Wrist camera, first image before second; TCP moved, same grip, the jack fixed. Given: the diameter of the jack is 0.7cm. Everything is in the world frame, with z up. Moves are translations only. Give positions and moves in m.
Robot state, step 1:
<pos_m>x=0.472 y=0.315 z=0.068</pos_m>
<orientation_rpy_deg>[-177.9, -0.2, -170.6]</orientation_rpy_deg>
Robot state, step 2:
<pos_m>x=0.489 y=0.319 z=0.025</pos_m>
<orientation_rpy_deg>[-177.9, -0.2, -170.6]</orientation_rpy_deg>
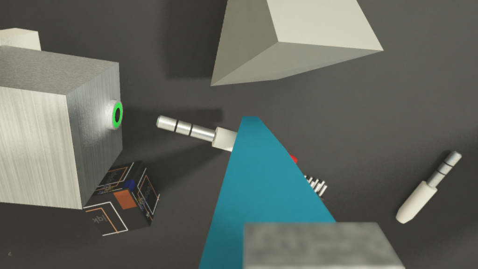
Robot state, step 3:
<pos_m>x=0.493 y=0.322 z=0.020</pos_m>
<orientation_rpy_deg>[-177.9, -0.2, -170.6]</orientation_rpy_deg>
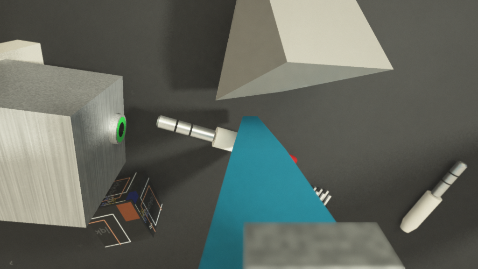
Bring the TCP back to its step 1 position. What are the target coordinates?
x=0.472 y=0.315 z=0.068
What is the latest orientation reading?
[-177.9, -0.2, -170.6]
